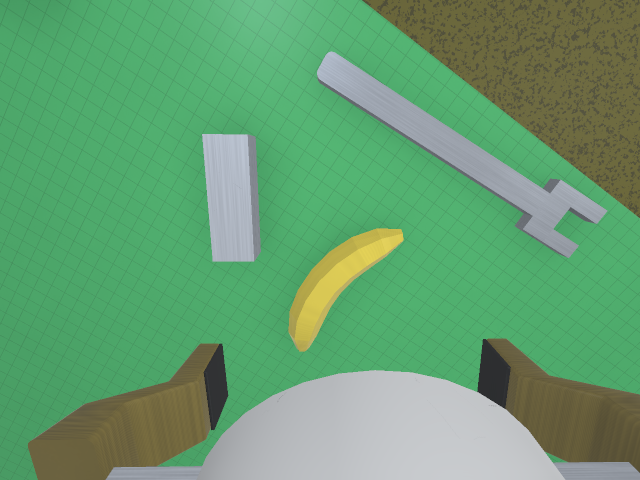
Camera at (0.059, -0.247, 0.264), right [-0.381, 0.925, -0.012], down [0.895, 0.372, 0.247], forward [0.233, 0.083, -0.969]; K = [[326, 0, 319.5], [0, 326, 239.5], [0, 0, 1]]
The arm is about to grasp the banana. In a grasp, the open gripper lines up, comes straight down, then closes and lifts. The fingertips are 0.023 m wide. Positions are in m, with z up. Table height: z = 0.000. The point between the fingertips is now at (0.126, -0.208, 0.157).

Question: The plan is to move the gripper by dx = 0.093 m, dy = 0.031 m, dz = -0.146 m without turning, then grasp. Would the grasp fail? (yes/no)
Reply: yes
